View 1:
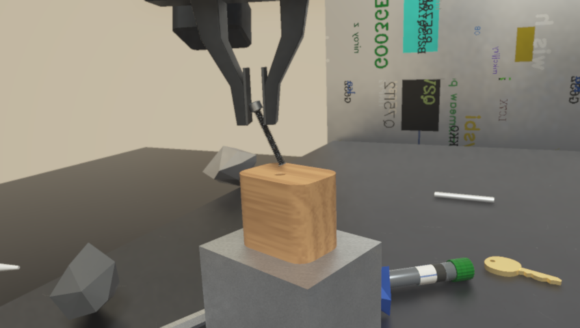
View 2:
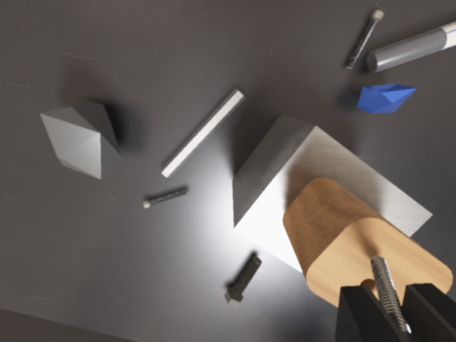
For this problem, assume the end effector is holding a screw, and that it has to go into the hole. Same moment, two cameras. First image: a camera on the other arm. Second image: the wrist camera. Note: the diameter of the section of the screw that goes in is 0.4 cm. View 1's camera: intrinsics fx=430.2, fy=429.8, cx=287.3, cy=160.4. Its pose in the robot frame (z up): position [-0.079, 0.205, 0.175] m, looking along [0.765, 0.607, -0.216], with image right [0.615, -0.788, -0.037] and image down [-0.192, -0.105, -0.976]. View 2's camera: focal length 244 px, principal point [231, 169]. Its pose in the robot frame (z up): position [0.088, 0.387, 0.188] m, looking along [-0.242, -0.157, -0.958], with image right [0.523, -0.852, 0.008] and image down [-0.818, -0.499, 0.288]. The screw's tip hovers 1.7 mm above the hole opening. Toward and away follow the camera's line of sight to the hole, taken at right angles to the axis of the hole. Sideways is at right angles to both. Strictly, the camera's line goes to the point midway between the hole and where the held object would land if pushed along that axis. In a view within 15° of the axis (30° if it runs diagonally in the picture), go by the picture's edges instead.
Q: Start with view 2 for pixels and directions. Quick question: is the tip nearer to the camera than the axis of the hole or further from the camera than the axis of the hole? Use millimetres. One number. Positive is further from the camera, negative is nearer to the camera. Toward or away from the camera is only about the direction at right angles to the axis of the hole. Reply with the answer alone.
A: -7.6
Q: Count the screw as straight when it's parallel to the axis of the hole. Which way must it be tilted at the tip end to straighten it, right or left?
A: left
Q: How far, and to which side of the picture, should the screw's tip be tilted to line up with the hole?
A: 15° to the left
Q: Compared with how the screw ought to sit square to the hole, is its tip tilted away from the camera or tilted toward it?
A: Away from the camera
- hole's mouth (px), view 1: [279, 173]
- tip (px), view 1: [282, 165]
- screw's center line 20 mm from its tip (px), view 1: [264, 126]
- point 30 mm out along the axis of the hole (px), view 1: [277, 106]
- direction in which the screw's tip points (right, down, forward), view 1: [0.42, 0.91, 0.07]
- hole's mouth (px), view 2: [368, 286]
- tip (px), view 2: [377, 261]
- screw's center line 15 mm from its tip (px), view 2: [387, 296]
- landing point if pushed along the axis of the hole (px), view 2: [374, 257]
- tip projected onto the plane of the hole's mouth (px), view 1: [282, 168]
